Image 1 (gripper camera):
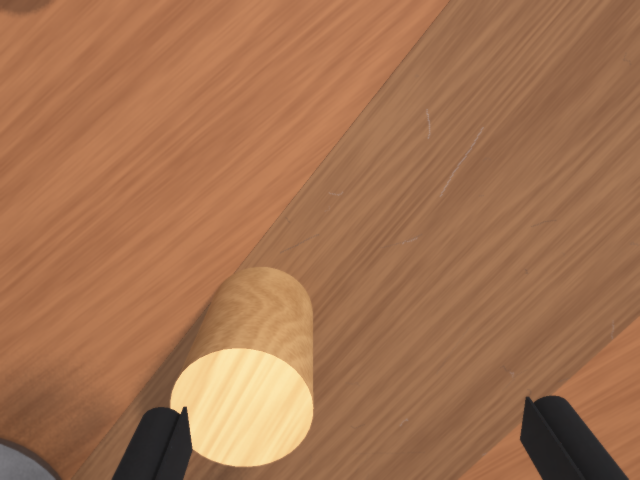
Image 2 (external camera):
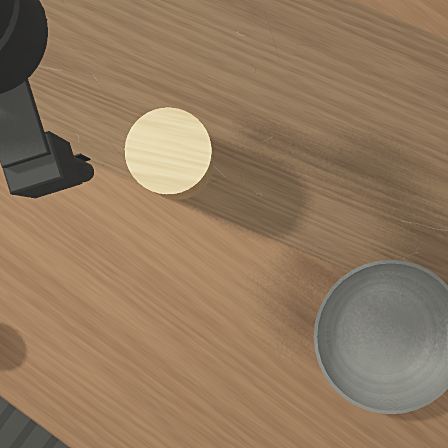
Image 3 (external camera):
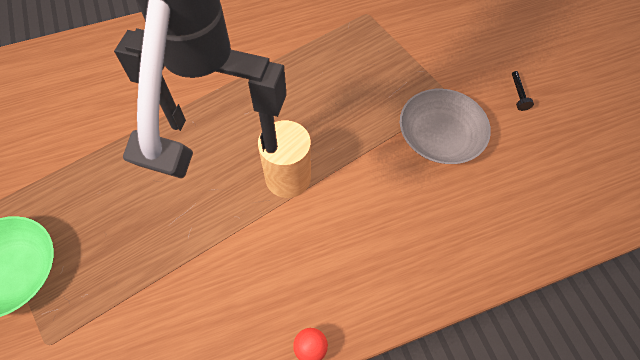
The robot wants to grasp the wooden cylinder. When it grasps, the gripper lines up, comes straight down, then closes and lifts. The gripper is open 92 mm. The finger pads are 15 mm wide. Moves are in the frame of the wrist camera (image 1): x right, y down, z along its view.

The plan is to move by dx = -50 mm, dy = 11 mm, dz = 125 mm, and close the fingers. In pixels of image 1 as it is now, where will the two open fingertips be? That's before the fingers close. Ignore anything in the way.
(160, 357) and (330, 352)

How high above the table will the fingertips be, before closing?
51 mm

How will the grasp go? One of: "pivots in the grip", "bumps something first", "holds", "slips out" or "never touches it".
holds
